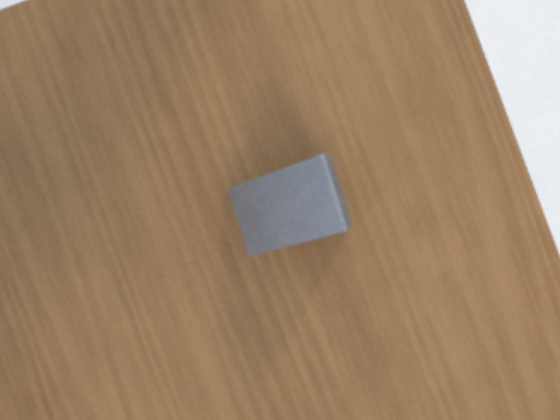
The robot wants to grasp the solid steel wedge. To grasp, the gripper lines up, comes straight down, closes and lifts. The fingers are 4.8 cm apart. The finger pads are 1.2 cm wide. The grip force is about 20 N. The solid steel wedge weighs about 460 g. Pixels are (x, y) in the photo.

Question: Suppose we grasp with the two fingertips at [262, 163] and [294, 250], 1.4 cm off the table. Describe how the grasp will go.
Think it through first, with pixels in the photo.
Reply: Way in: clear.
The fingers overlap it by 1.6 cm from their tips.
Width at the pads: 3.7 cm
Once gripped, the pads press on it head-on.
Weight: about 460 g
Center of mass: [302, 202], 1.2 cm horizontally from the middle of where it's gripped
The pads can hold that.
Answer: It's held firmly, and lifts cleanly.
